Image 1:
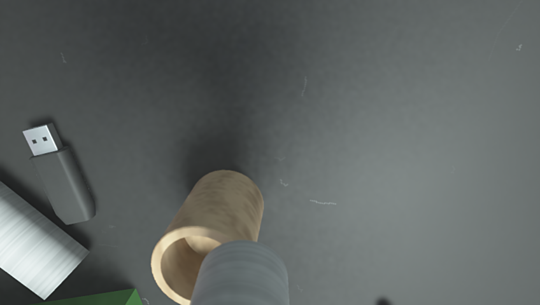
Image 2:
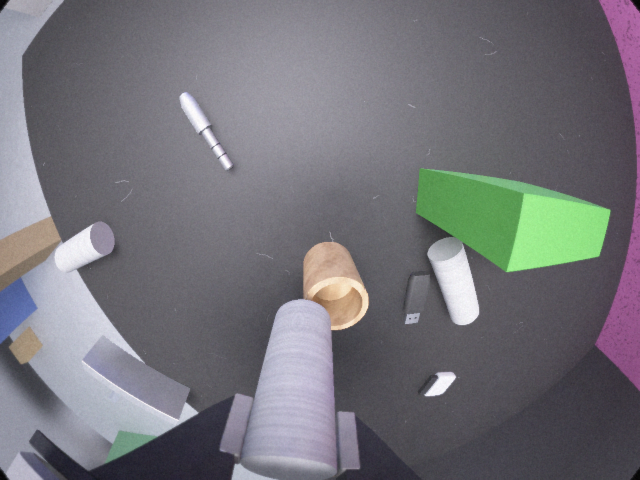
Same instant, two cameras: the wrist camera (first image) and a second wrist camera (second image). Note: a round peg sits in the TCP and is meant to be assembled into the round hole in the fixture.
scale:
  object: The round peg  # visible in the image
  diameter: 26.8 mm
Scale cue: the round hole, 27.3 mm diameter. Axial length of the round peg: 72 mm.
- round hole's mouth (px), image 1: (199, 270)
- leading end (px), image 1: (243, 277)
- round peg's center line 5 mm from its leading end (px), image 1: (242, 289)
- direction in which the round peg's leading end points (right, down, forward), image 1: [0.01, -0.33, 0.94]
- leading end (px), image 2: (302, 322)
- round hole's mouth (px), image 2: (336, 305)
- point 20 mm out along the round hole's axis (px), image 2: (342, 331)
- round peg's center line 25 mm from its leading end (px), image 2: (298, 360)
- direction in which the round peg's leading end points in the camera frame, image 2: [0.01, -0.33, 0.94]
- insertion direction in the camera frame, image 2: [-0.06, -0.35, 0.94]
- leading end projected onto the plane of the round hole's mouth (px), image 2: (302, 310)
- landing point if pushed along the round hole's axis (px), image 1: (248, 258)

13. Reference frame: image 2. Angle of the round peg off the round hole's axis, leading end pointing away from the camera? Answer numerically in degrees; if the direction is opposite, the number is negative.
1

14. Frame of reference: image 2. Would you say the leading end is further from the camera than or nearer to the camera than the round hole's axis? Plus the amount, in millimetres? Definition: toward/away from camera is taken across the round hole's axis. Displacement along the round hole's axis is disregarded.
further, 0.4 mm

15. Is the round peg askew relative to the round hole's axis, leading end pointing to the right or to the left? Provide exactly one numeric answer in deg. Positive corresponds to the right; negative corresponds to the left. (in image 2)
4

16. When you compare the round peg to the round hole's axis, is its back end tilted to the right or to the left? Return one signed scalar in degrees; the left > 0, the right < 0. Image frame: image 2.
4

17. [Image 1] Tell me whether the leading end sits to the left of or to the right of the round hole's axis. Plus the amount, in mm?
right, 14.0 mm

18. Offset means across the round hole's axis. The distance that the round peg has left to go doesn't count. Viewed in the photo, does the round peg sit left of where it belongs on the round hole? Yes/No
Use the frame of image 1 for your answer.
No

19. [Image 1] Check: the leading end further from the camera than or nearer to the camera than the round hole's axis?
nearer

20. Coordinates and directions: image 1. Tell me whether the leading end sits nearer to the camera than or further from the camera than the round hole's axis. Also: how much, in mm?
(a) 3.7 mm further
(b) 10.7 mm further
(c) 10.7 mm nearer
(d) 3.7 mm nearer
c
